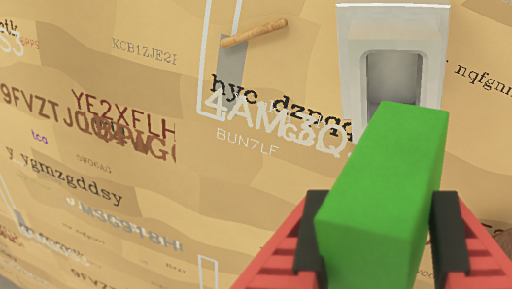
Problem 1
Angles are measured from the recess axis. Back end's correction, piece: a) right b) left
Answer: a
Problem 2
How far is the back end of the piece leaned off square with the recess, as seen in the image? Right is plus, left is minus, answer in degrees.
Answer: -16°
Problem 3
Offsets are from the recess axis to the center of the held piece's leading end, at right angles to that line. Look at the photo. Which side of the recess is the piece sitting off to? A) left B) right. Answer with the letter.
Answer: B
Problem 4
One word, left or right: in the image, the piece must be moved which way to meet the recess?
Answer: left
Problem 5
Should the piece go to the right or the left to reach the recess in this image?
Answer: The left
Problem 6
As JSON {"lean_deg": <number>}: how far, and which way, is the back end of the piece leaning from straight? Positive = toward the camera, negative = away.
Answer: {"lean_deg": 2}
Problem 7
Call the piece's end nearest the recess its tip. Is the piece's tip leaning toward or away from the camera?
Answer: It's leaning away from the camera.
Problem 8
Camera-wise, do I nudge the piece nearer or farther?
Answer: farther
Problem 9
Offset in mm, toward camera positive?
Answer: 6 mm
